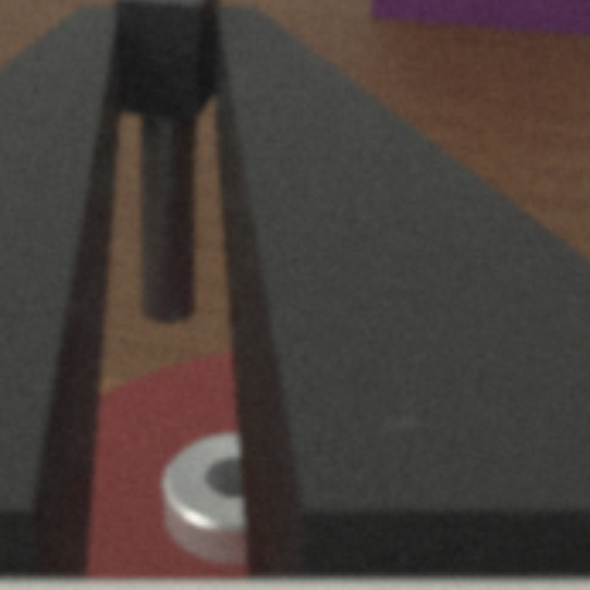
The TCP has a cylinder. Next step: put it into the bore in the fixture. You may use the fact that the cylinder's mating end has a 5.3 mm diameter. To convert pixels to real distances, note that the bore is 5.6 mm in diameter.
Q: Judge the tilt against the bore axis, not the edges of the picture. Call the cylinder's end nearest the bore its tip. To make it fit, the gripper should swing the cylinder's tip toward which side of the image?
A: Right
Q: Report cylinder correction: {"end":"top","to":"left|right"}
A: {"end":"top","to":"left"}
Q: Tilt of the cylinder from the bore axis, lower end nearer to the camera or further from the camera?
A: nearer
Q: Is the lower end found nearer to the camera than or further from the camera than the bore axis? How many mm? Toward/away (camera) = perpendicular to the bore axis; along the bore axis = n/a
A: 14 mm further
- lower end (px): [168, 309]
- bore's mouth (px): [236, 477]
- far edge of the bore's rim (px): [235, 456]
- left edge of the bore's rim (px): [205, 477]
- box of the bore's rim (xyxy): [205, 457, 267, 498]
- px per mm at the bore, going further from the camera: 7.5
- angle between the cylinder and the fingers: 90 degrees
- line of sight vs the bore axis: 51 degrees
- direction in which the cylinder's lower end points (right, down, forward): [0.00, 0.95, 0.30]
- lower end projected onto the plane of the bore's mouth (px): [170, 386]
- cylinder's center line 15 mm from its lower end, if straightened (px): [163, 168]
